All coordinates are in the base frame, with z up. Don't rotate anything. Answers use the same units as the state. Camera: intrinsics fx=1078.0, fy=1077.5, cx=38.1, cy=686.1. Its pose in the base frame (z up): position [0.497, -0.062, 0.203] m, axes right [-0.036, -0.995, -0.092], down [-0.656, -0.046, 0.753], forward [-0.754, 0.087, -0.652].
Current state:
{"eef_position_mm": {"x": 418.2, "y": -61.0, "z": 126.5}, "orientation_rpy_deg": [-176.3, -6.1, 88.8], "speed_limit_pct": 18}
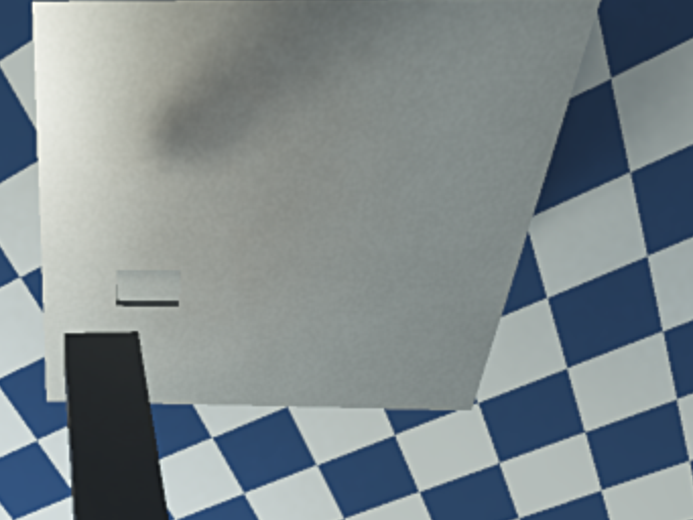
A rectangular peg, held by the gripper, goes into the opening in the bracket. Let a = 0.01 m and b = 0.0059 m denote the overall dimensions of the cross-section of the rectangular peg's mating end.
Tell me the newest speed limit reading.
18%

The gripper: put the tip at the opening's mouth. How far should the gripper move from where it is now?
{"x": -11.5, "y": -5.9, "z": -37.8}
